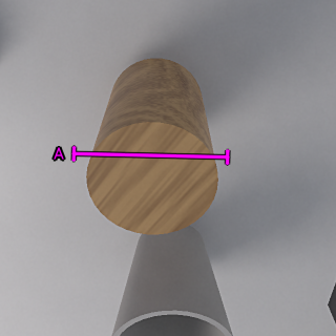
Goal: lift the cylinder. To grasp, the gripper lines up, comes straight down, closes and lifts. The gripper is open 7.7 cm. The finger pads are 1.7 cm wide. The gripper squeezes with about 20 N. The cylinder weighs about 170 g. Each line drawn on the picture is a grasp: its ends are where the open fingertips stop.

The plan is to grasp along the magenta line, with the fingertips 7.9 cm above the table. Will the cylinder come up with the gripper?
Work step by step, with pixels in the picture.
Open fingertips: (73, 153) and (227, 157)
Way in: clear.
The fingers overlap it by 2.0 cm from their tips.
Width at the pads: 6.0 cm
Once gripped, the pads press on it head-on.
Weight: about 170 g
Center of mass: (154, 137), 0.4 cm horizontally from the middle of where it's gripped
The pads can hold that.
Answer: Yes
